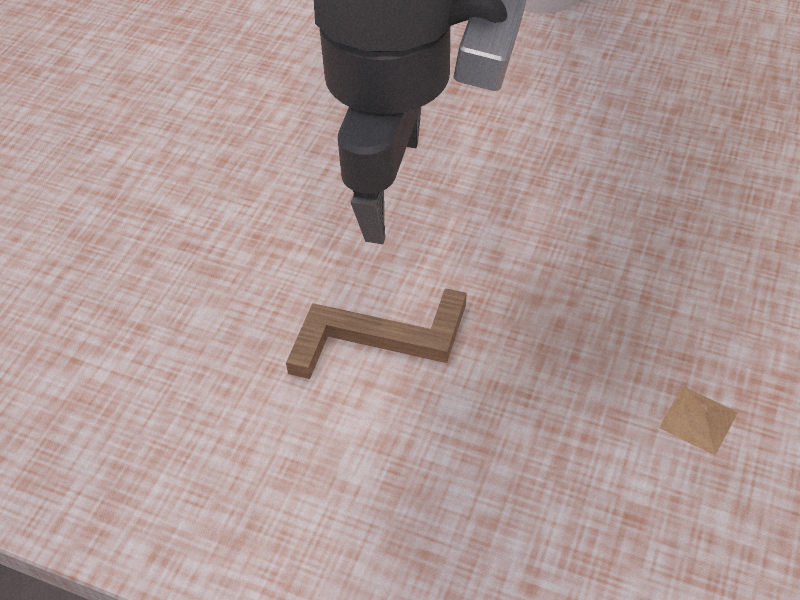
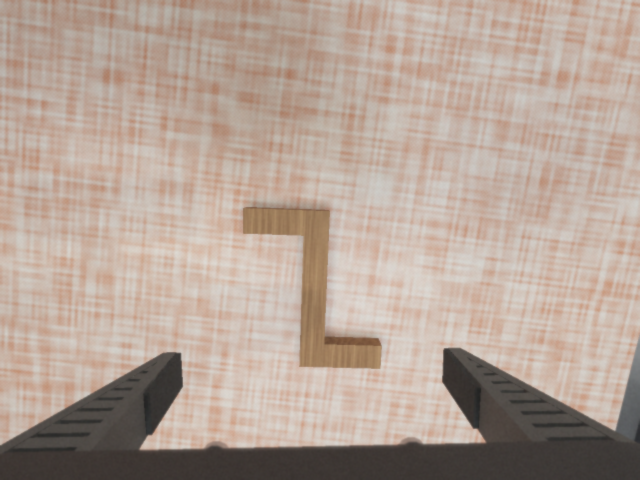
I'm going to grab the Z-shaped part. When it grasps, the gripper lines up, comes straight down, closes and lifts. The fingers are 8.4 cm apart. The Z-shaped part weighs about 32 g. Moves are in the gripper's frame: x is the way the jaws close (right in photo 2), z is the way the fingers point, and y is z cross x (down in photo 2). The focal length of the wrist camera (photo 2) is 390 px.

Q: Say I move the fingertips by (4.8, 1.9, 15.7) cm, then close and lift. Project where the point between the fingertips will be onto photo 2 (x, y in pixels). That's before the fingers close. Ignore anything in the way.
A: (378, 290)

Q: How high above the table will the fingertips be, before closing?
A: 0.8 cm

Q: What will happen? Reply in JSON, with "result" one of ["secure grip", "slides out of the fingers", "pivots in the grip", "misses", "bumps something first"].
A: {"result": "bumps something first"}
